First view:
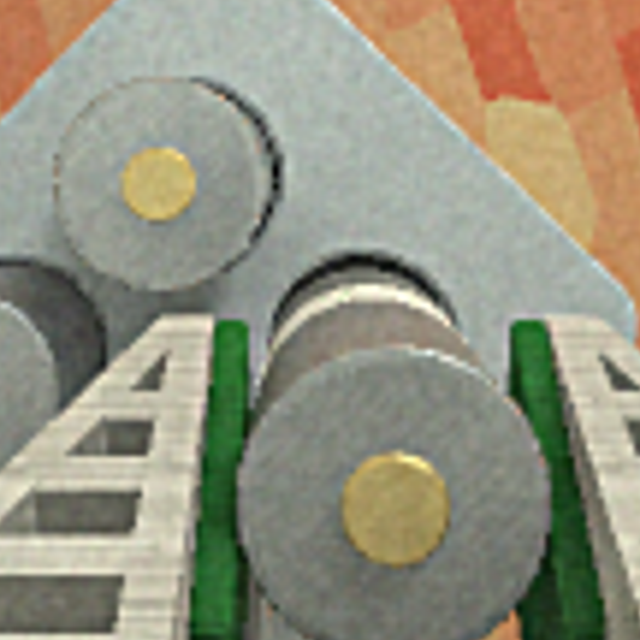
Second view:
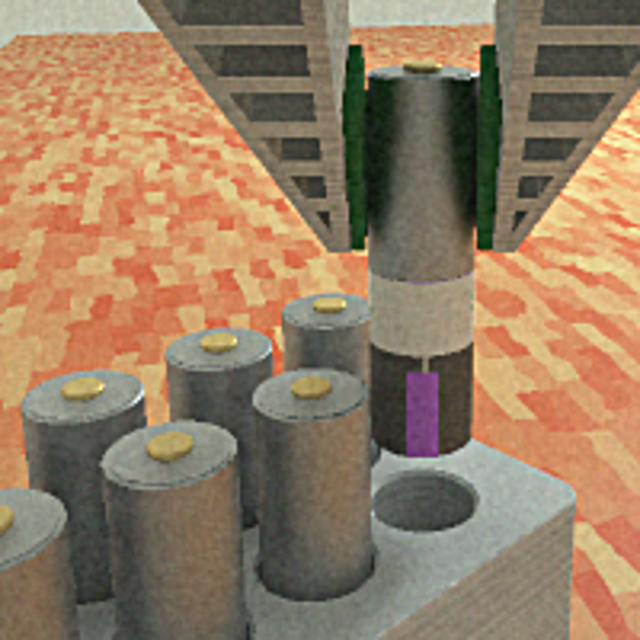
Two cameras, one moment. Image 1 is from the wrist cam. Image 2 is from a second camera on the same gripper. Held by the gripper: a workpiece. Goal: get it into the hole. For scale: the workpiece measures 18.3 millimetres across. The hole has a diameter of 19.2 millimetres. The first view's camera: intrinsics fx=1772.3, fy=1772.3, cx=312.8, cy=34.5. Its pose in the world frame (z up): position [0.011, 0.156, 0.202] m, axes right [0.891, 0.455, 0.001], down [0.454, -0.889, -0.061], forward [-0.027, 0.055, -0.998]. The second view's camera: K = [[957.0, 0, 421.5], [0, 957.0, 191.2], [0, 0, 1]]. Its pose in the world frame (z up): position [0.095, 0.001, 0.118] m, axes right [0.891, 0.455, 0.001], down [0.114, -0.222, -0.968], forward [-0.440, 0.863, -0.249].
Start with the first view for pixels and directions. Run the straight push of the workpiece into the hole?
Yes. It's lined up and straight, so guide it straight in.
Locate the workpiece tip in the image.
(361, 366)
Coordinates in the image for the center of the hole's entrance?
(361, 350)
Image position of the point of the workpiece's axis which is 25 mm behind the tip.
(370, 405)
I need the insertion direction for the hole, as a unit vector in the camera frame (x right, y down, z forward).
[0.00, 0.06, 1.00]
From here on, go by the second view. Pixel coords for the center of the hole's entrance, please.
(423, 498)
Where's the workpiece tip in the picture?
(421, 433)
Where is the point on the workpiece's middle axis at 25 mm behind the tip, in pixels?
(421, 302)
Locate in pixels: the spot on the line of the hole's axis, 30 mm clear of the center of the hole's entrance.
(423, 346)
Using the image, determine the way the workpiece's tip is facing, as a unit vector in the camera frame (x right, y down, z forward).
[0.00, 0.97, 0.25]
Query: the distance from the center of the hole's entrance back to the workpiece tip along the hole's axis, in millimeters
13.2
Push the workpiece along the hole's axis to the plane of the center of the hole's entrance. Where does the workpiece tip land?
(421, 498)
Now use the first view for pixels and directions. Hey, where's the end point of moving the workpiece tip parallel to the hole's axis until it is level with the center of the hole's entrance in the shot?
(358, 350)
